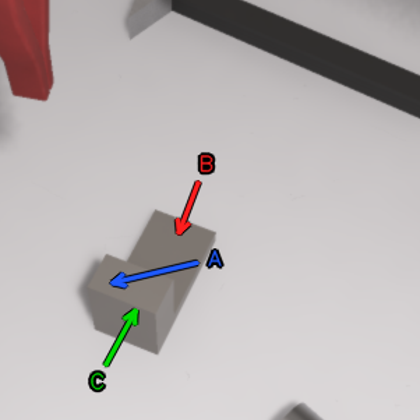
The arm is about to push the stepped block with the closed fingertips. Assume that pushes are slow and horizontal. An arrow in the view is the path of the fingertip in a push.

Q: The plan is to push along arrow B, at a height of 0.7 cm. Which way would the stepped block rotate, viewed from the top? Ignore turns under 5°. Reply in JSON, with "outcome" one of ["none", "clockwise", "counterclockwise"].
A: {"outcome": "none"}
